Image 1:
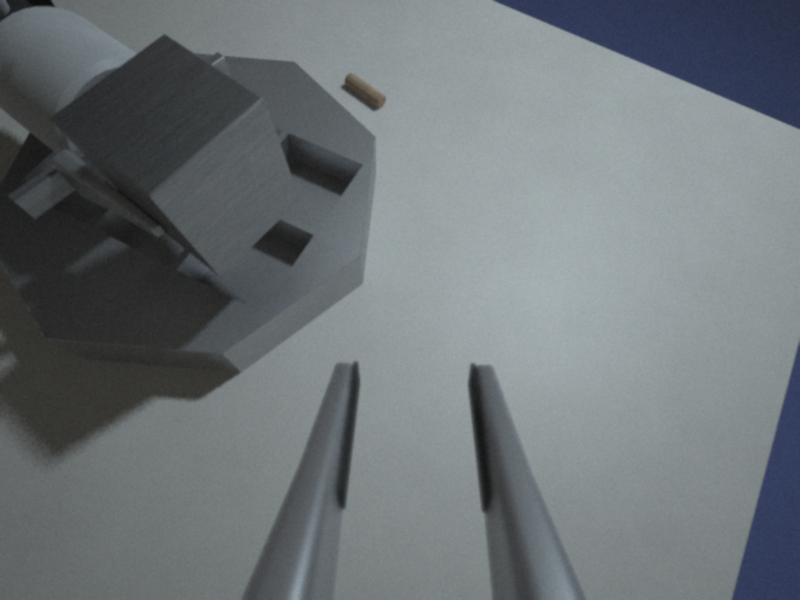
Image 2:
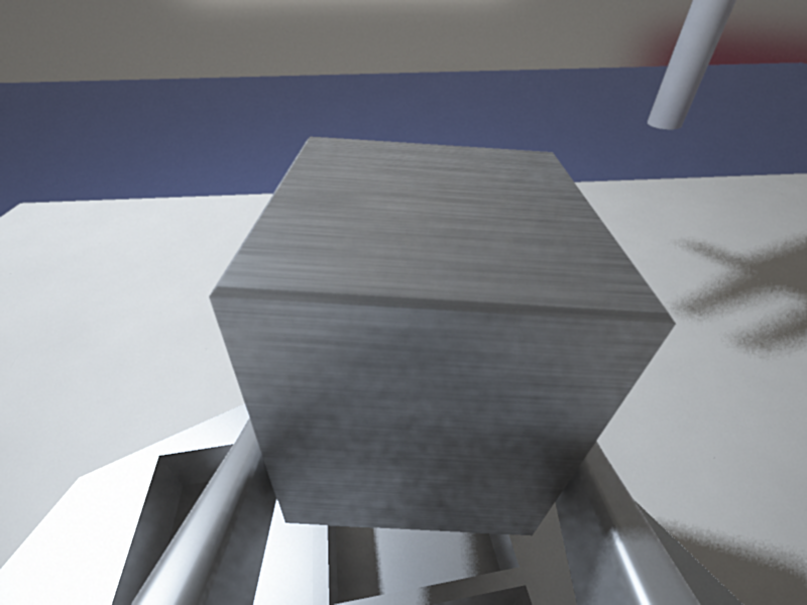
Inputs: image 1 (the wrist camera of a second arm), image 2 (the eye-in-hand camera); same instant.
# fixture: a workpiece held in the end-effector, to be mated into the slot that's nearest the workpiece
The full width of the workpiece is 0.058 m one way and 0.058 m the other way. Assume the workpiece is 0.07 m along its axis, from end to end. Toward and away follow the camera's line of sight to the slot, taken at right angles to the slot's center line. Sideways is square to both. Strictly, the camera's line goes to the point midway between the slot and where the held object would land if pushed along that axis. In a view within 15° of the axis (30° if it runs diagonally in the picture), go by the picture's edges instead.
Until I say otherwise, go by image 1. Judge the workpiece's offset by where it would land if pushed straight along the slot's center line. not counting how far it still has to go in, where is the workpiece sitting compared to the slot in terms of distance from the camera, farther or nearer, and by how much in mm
farther, 0.8 mm

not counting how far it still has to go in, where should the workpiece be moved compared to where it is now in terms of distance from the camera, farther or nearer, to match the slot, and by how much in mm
nearer, 0.8 mm

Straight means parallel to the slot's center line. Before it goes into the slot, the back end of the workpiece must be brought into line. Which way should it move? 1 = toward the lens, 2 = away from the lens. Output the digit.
2

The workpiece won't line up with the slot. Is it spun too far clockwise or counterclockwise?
It's spun 11° too far clockwise.

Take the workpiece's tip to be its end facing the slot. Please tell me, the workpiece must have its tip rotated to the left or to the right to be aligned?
To the left.

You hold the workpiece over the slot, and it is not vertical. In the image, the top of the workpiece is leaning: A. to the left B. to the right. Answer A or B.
A
